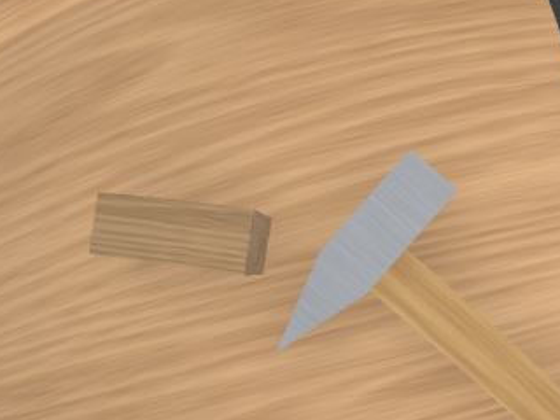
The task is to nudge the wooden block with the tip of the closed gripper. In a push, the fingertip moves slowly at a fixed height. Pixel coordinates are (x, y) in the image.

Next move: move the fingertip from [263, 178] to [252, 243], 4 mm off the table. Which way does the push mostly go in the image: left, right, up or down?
down

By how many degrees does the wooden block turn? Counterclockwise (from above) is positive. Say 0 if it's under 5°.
-38
